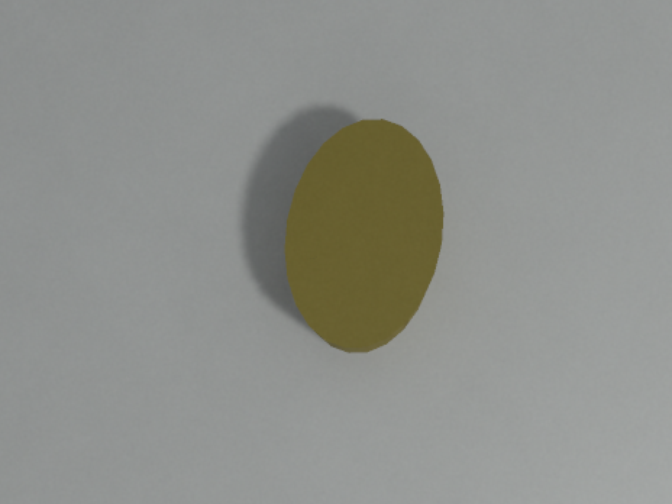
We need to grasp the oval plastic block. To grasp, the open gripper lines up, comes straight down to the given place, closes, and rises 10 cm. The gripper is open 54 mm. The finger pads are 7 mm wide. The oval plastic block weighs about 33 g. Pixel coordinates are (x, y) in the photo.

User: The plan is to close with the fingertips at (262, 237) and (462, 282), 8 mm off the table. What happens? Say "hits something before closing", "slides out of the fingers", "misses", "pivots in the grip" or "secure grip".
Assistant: secure grip
